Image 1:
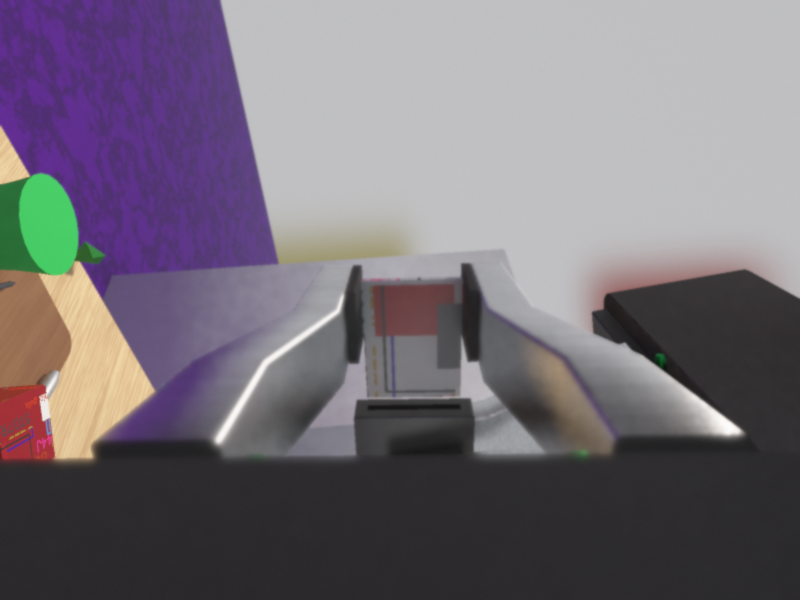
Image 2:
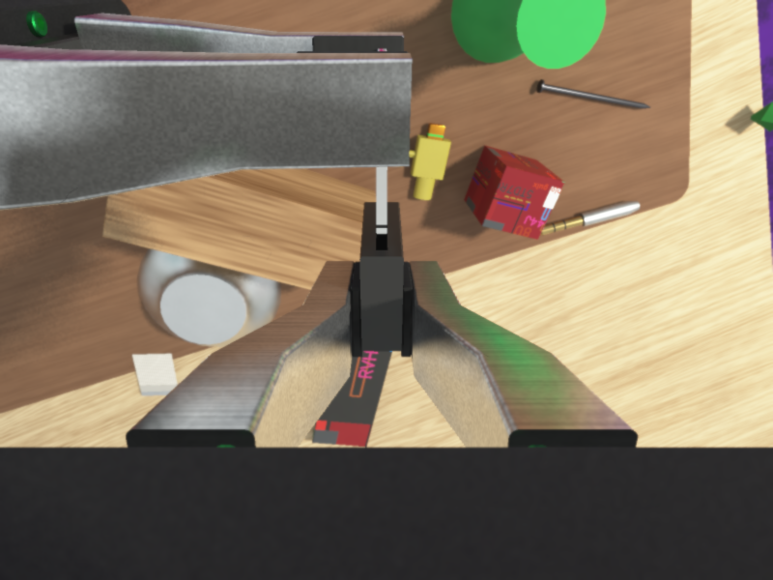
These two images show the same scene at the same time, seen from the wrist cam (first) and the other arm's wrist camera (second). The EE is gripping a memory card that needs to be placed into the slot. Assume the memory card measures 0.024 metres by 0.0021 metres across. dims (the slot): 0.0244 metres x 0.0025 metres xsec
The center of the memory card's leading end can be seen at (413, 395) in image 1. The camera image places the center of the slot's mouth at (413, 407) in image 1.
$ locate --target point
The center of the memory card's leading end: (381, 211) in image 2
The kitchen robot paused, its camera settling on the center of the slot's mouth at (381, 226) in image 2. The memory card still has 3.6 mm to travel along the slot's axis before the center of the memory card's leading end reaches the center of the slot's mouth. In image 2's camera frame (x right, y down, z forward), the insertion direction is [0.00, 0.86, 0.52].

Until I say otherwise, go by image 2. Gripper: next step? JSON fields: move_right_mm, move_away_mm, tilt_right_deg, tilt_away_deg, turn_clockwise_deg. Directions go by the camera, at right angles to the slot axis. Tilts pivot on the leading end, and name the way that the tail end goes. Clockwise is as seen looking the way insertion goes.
{"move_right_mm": 0.0, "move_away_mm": 0.0, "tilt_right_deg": 0, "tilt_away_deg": 0, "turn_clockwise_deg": 0}
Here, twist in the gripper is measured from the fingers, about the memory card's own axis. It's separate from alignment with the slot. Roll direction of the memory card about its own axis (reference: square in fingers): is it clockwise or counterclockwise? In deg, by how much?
0°
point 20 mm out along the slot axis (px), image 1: (412, 338)
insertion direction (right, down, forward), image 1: [0.03, 0.93, 0.37]
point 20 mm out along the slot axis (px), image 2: (381, 137)
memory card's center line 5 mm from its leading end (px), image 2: (381, 190)
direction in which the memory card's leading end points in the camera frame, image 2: [0.00, 0.86, 0.52]
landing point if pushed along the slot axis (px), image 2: (381, 226)
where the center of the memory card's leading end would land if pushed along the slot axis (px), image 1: (413, 407)
